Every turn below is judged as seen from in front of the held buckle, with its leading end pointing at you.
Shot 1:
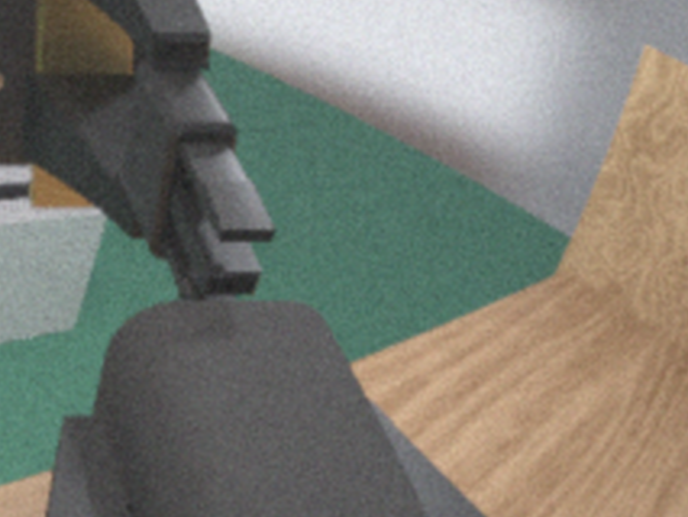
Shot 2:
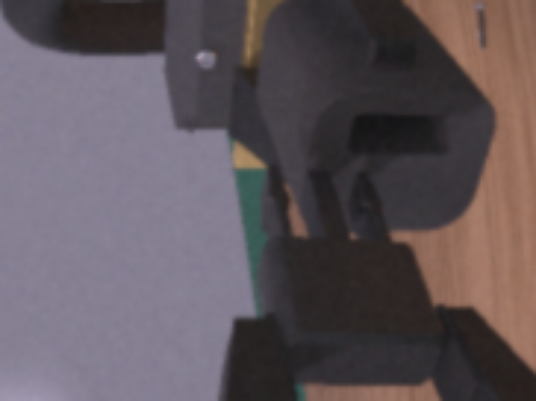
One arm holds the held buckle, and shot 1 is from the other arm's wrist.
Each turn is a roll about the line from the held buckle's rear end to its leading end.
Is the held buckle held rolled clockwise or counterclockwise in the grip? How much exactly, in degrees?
0°
